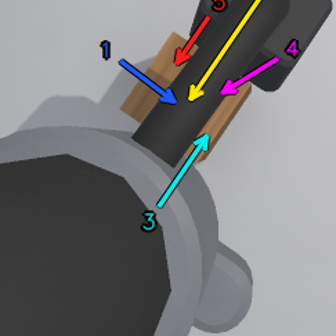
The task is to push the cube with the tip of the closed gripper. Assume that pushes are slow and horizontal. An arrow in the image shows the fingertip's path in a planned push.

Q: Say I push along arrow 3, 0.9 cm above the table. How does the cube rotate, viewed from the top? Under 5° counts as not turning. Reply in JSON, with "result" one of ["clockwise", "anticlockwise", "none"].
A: {"result": "anticlockwise"}
